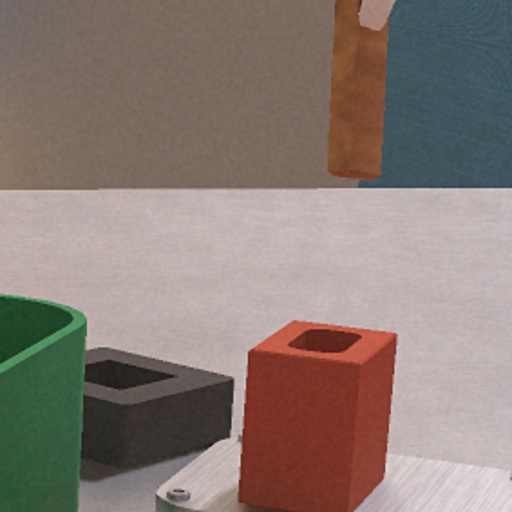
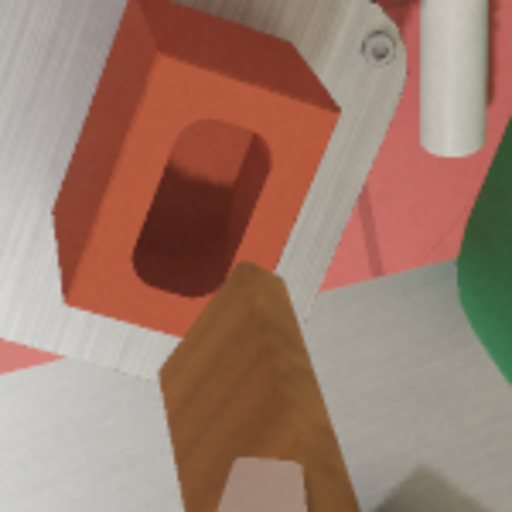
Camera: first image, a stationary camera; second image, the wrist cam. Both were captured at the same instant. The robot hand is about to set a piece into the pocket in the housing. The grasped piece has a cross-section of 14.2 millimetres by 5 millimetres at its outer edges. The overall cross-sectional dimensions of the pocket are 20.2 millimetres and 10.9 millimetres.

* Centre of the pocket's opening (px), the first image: (325, 340)
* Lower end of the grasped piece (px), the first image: (353, 178)
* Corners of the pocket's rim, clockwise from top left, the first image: (282, 347), (310, 327), (366, 334), (340, 354)
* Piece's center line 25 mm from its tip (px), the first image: (360, 36)
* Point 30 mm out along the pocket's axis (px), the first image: (338, 178)
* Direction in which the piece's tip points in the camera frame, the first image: [-0.04, 0.99, 0.12]
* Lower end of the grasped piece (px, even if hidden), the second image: (218, 322)
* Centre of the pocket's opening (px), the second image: (201, 210)
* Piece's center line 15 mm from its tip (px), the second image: (246, 431)
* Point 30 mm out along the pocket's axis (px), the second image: (247, 330)
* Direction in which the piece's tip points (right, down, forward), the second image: [-0.12, -0.54, 0.83]
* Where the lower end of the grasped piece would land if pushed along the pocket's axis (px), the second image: (177, 201)
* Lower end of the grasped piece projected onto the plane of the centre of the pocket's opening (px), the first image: (340, 342)
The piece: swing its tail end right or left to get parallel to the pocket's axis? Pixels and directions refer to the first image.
Right
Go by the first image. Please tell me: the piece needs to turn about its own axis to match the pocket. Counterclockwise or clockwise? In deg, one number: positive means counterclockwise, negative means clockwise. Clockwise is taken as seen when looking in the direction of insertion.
+10
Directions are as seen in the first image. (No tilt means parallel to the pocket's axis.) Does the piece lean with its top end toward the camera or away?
away
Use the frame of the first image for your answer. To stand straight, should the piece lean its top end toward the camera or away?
toward
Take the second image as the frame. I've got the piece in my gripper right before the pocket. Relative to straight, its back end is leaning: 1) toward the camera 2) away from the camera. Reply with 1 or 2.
2
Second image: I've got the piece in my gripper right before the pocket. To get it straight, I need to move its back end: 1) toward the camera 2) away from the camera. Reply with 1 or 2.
1
